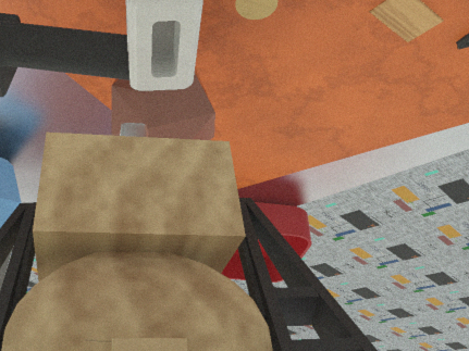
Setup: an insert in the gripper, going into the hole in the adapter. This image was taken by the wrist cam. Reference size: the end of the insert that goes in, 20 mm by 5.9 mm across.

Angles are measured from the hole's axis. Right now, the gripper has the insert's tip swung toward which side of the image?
Right
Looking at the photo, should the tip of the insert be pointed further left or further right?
It should be pointed further left.
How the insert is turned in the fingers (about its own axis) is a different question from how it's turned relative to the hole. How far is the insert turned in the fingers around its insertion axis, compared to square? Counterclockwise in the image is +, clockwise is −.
-7°
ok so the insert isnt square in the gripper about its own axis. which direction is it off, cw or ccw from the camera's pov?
cw
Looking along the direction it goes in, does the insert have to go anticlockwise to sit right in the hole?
Yes
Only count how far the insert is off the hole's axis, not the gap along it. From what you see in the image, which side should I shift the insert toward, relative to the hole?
The right
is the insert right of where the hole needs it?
no
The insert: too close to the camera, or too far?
Too far
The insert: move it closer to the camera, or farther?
Closer
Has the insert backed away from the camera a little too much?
Yes
